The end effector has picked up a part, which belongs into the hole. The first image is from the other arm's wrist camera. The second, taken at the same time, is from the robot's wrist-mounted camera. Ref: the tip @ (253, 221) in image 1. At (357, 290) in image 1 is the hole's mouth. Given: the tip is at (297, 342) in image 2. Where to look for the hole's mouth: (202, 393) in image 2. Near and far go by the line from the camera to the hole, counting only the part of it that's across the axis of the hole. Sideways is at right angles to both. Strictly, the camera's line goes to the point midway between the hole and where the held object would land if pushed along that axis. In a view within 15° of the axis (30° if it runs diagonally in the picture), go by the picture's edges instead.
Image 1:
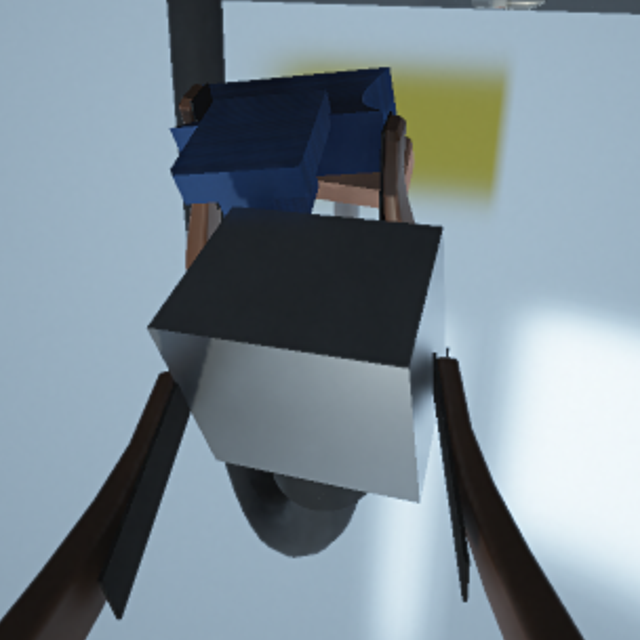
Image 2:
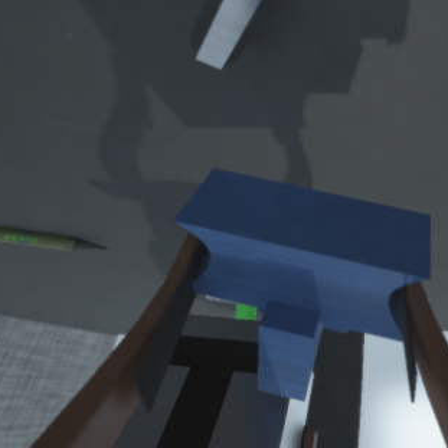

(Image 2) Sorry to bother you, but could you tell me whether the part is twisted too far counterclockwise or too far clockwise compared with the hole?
Clockwise
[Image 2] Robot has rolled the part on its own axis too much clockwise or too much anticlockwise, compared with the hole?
clockwise
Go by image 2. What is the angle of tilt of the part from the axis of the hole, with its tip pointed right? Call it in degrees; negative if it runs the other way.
-8
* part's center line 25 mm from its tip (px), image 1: (277, 160)
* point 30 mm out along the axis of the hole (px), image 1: (387, 209)
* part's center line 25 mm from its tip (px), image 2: (302, 293)
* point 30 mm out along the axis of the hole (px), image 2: (176, 335)
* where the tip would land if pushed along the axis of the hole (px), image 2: (298, 350)
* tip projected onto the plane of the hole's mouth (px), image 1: (245, 233)
